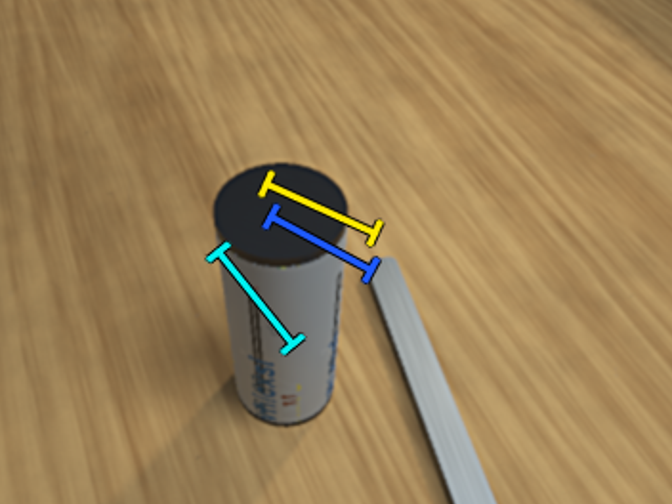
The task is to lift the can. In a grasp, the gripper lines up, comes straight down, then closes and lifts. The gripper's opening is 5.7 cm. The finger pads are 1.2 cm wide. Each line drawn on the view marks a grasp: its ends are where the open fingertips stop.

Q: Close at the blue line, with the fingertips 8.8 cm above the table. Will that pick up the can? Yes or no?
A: No
